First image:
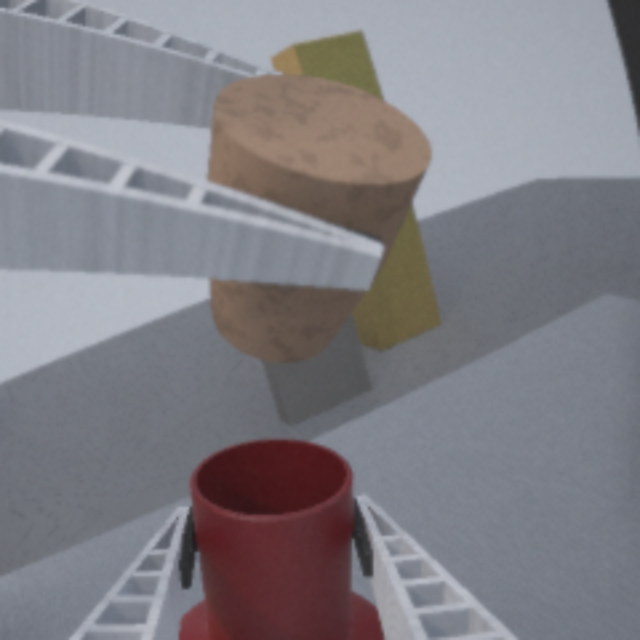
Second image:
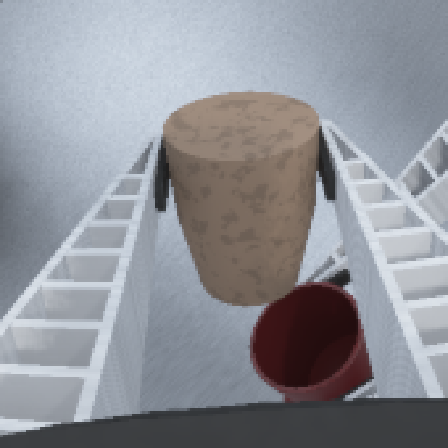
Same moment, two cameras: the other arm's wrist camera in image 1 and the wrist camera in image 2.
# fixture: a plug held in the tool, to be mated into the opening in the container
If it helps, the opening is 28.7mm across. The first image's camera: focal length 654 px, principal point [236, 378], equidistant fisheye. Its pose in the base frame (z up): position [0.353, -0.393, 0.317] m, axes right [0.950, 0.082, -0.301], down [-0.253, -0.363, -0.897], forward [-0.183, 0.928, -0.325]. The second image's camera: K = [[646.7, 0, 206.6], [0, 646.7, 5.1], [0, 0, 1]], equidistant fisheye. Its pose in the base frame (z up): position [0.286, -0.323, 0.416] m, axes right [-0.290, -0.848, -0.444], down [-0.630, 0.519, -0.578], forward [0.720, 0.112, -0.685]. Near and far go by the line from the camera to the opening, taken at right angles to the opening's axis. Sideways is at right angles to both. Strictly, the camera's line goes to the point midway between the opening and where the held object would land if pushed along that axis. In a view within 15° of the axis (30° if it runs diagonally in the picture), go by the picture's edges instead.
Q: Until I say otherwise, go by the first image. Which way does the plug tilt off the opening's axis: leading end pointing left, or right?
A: Left

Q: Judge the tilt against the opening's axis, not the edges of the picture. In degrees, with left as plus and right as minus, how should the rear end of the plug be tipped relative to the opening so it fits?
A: +13°

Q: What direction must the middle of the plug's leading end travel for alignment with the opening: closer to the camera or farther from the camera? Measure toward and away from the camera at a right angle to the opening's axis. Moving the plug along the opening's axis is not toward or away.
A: Farther

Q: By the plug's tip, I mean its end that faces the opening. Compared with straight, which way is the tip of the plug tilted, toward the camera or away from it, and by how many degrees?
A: Away from the camera, 29°
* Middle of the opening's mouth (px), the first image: [270, 474]
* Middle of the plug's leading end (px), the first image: [273, 315]
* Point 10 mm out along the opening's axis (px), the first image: [268, 426]
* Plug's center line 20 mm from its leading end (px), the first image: [298, 221]
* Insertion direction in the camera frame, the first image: [0.08, 0.93, 0.36]
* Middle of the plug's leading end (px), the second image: [249, 274]
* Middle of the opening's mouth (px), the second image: [304, 335]
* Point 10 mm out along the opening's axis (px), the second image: [288, 321]
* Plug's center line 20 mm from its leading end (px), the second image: [245, 198]
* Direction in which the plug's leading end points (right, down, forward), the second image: [0.08, 0.96, 0.26]
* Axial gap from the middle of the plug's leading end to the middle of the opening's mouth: 31 mm
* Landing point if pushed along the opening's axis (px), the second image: [306, 325]
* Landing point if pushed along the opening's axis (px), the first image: [282, 477]
